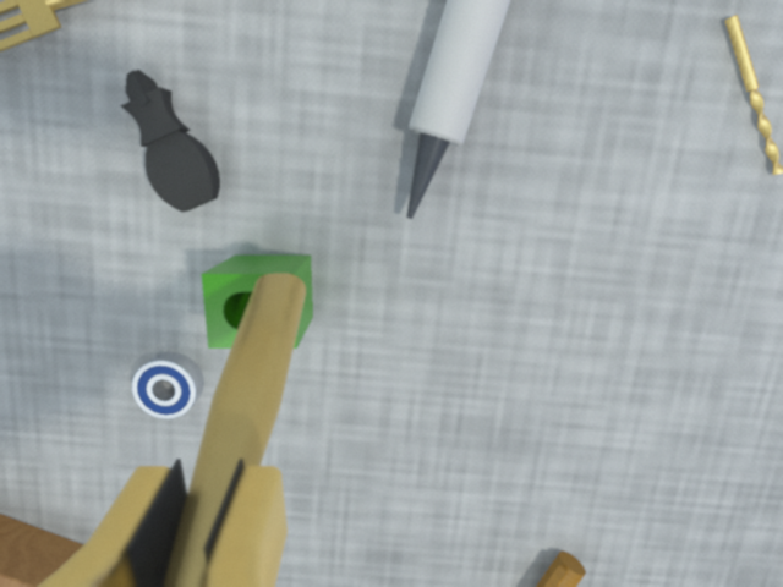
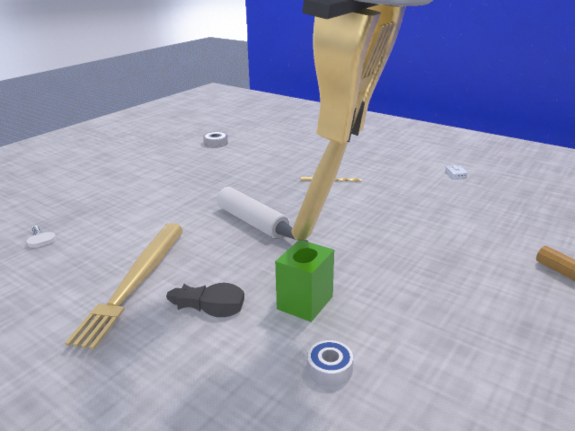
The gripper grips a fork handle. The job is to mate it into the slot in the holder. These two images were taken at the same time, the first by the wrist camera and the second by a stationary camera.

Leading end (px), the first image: (282, 282)
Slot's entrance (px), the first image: (250, 311)
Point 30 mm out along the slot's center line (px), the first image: (221, 341)
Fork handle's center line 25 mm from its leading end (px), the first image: (268, 330)
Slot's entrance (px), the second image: (305, 255)
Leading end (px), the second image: (299, 236)
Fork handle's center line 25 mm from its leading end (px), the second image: (311, 207)
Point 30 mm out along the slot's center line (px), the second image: (305, 213)
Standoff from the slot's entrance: 4.2 mm
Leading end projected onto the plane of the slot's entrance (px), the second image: (299, 242)
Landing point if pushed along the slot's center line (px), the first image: (285, 279)

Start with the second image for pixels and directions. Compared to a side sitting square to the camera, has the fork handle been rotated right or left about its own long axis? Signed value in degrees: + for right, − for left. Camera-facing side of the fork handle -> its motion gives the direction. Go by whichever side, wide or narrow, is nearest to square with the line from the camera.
-17

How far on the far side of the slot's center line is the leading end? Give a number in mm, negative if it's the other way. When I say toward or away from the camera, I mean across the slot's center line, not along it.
16.2

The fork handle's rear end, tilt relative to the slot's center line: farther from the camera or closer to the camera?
Closer

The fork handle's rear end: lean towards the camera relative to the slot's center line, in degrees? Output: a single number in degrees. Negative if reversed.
9

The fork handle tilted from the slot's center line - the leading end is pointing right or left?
Left

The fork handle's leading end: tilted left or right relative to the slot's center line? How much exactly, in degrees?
18° left
